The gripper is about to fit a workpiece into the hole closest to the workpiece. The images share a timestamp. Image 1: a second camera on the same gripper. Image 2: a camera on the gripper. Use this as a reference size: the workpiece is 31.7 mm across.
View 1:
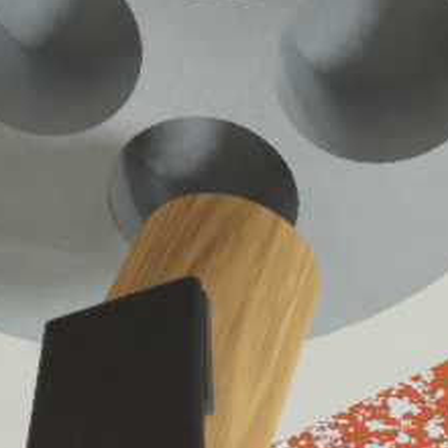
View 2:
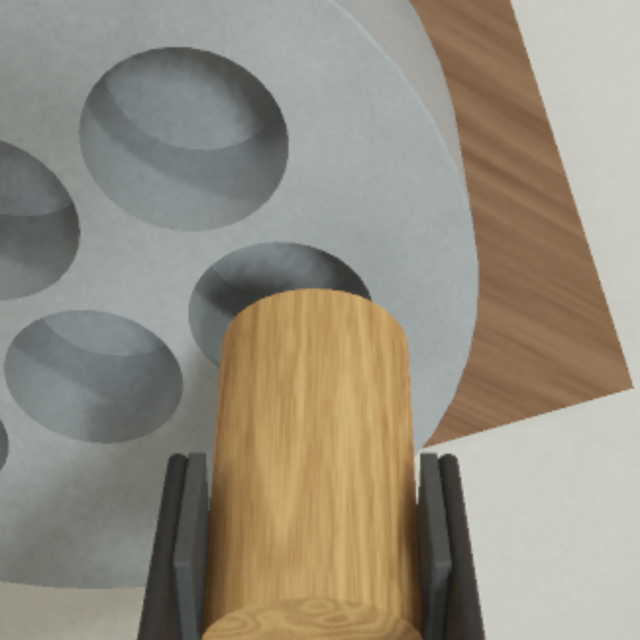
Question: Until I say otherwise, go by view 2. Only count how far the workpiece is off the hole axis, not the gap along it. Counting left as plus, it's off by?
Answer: -6 mm

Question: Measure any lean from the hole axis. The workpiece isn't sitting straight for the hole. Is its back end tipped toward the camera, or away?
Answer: Away

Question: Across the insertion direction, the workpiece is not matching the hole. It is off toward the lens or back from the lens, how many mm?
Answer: Toward the lens, 4 mm.
